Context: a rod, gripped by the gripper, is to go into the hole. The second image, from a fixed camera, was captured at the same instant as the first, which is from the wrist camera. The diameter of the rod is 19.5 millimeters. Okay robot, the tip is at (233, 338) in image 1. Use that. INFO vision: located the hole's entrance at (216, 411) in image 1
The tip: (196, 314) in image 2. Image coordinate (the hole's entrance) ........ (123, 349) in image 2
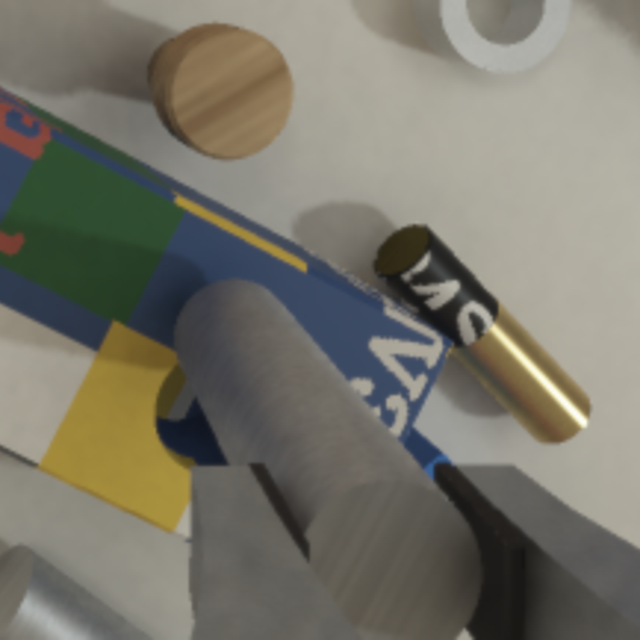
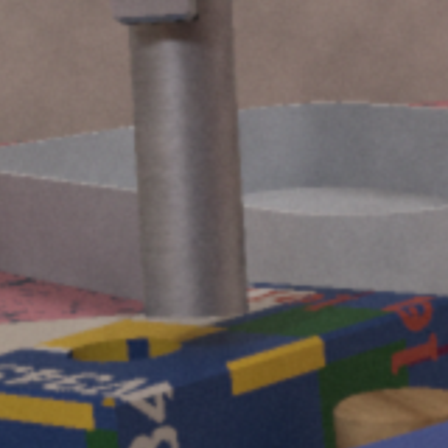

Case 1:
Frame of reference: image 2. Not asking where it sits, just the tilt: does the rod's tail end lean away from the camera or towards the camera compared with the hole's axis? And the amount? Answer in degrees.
away, 6 degrees
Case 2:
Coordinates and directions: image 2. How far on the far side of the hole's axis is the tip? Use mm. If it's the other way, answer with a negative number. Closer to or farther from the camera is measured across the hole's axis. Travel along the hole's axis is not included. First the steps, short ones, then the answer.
Image 2: tip at (196, 314), hole at (123, 349)
Image 1: tip at (233, 338), hole at (216, 411)
Let g be the gap along the axis, d the offset away from image 2's camera, and s the offset to the right in image 2
s ≈ 14.1 mm
In image 2 it looks 5.5 mm out along the axis: 0.98 g + 0.19 d = 5.5
In image 1 it looks 9.4 mm across the axis (right is positive): -0.92 d + 0.4 s = 9.4
Solving: g = 6.4 mm, d = -4.1 mm
Answer: -4.1
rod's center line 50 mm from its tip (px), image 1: (335, 493)
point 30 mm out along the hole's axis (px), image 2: (109, 192)
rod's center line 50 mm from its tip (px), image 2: (181, 46)
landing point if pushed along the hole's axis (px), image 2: (199, 347)
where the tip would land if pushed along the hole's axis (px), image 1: (220, 324)
